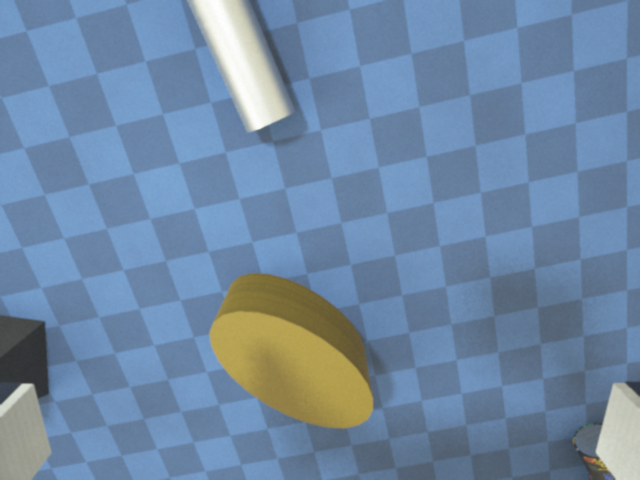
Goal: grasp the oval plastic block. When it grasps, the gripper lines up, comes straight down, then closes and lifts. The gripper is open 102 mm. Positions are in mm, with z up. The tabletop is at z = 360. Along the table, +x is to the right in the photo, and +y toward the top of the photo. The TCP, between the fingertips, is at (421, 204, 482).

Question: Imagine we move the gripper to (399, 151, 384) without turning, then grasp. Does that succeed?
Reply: Yes

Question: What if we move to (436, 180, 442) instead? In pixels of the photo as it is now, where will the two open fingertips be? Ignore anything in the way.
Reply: (196, 387) and (554, 386)
